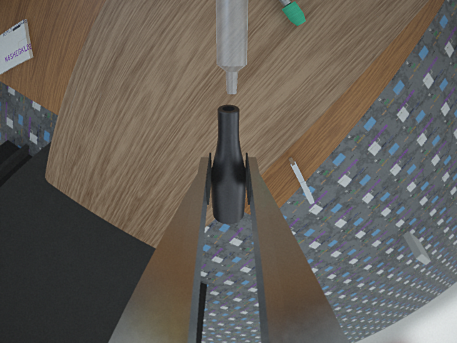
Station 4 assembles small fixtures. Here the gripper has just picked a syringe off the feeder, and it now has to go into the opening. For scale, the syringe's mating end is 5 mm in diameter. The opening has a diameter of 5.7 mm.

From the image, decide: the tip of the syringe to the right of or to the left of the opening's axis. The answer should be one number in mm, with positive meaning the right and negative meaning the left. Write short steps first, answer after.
Leading end at (231, 93), opening at (228, 108)
Gap along the axis ≈ 8.9 mm
Pushed straight in, it lands at (231, 112)
Its miss has a component of 3.2 px to the right
Scale that way ≈ 2.25 px/mm
Offset = 3.2 / 2.25 = 1.4 mm
Answer: 1.4

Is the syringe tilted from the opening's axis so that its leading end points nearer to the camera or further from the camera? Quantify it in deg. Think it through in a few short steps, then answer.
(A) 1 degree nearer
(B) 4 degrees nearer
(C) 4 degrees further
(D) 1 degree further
If it were straight, the syringe would be seen about 70° from end-on
It's seen about 74° from end-on
Its back end leans 74 - 70 = 4° further from the camera, so its leading end points nearer to the camera
Answer: B

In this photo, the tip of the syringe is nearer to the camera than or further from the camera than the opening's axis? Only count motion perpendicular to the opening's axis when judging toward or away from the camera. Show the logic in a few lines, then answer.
Leading end at (231, 93), opening at (228, 108)
Gap along the axis ≈ 8.9 mm
Pushed straight in, it lands at (231, 112)
Its miss has a component of 3.4 px nearer to the camera
Scale that way ≈ 0.91 px/mm
Offset = 3.4 / 0.91 = 3.7 mm
Answer: Nearer

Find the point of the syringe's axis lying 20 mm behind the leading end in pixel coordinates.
(231, 46)

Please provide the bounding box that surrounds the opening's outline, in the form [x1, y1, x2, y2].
[222, 106, 234, 111]

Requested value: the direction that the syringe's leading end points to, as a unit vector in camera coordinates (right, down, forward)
[0.00, 0.82, 0.57]

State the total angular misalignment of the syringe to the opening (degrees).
4
